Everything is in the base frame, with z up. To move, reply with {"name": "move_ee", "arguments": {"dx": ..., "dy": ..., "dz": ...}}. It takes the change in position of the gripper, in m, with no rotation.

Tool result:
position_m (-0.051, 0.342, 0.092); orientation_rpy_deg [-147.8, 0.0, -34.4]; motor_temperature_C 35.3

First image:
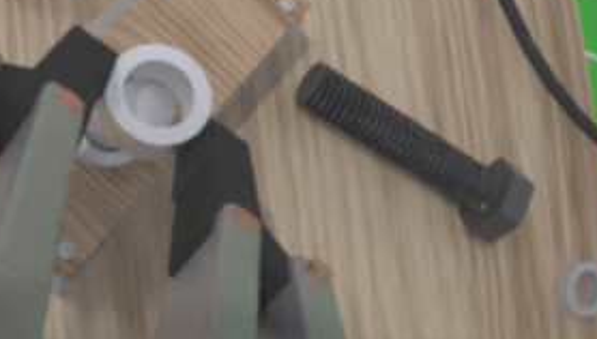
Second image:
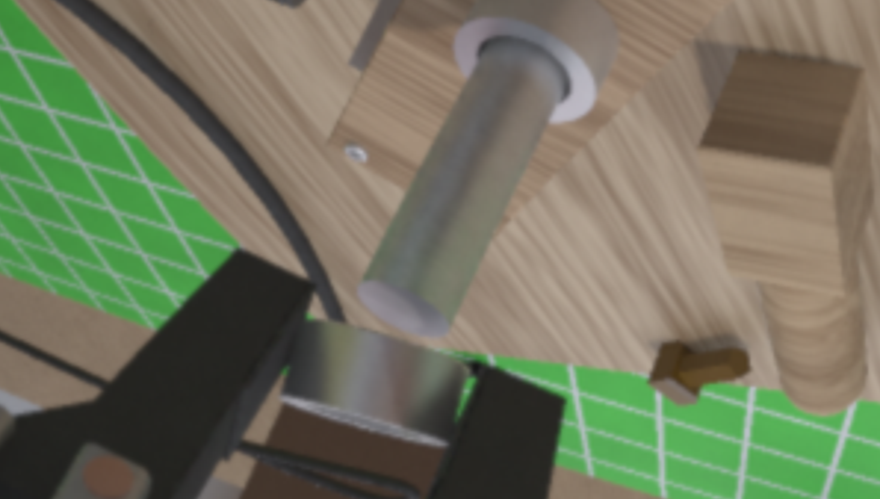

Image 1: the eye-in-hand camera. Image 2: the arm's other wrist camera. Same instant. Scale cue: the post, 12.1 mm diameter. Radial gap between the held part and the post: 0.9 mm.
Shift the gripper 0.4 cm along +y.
{"name": "move_ee", "arguments": {"dx": 0.000, "dy": 0.004, "dz": 0.000}}
